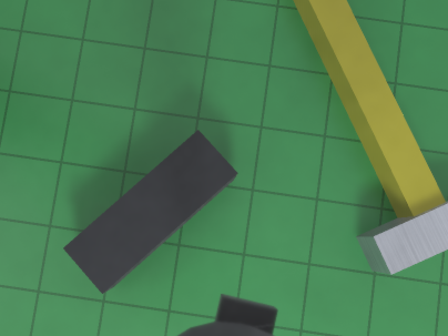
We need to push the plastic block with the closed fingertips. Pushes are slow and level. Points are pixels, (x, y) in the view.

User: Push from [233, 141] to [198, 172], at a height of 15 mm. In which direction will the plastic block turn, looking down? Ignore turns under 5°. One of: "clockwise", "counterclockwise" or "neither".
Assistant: neither
